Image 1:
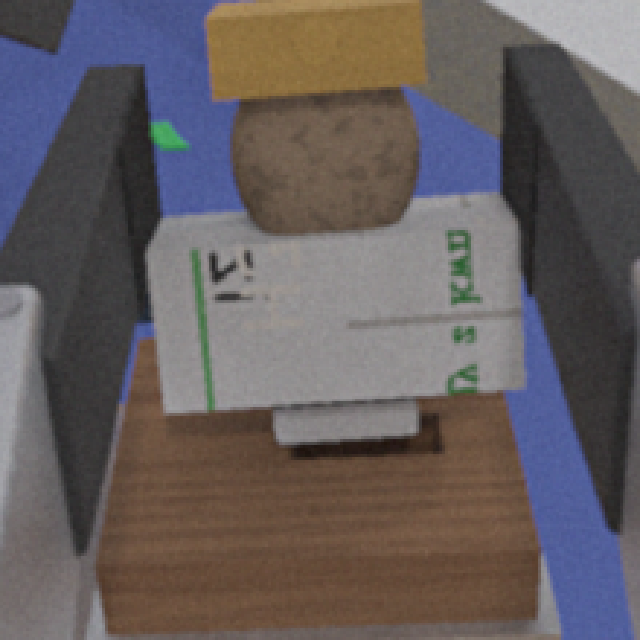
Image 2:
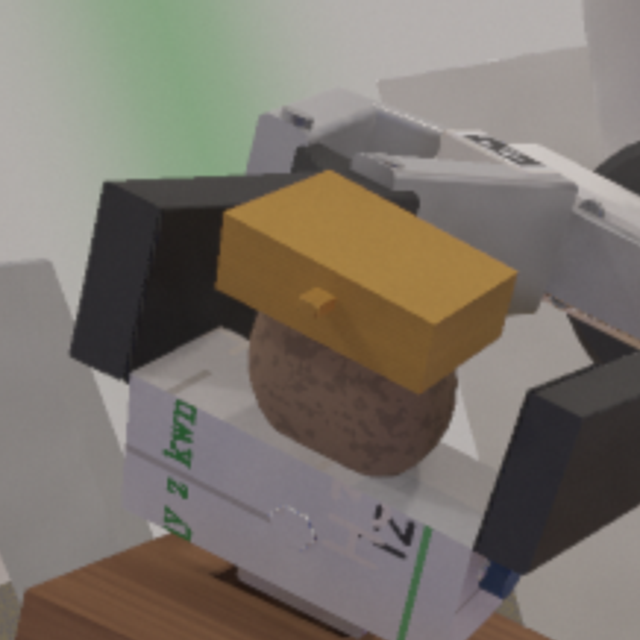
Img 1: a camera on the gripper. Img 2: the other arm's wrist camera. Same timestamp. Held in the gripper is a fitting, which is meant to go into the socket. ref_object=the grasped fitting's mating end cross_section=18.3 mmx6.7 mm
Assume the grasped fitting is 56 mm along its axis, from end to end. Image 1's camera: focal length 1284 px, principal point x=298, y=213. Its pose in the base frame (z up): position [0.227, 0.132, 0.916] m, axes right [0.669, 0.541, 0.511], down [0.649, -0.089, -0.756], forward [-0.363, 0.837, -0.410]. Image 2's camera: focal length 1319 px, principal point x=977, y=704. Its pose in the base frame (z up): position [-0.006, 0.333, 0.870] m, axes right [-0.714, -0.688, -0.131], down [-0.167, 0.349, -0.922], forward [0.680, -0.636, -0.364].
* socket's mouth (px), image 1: x=365, y=435
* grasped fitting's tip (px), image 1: x=347, y=429
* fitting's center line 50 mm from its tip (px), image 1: x=317, y=49
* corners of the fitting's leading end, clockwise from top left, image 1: x=281, y=423, x=411, y=414, x=414, y=434, x=280, y=444
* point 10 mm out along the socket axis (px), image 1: x=363, y=373
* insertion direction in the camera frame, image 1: [0.05, 0.88, 0.48]
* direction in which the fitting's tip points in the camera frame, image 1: [0.08, 0.97, 0.25]
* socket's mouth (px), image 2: x=294, y=597
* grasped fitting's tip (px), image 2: x=313, y=598
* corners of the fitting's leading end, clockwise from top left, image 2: x=240, y=580, x=269, y=557, x=383, y=615, x=358, y=639
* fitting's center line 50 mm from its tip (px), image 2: x=371, y=286
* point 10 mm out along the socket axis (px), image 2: x=312, y=535
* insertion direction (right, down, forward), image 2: [-0.44, 0.82, 0.37]
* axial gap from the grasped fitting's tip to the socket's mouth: 1.2 mm
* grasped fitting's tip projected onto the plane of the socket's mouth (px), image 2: x=311, y=605
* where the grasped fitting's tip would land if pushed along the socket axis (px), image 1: x=347, y=436
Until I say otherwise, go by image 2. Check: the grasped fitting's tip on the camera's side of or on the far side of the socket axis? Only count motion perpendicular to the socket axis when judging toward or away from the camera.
camera's side
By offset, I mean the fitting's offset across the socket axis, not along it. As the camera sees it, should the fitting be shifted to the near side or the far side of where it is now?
the far side
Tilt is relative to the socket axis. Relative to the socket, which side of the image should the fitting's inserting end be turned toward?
Left
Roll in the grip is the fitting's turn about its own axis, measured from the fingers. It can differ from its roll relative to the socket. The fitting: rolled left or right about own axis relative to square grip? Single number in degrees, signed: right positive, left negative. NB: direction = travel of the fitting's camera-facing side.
0
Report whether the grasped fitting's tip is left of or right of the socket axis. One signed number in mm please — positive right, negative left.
2.2
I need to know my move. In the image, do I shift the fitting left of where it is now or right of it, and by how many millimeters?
Left of it, 2.2 mm
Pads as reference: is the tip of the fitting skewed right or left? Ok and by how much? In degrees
left, 2°
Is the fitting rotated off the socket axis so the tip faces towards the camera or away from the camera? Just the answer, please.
away
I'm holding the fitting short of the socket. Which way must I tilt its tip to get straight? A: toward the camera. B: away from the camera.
A
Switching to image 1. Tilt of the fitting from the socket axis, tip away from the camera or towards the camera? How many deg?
towards, 14°
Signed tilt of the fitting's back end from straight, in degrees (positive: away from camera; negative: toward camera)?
+14°
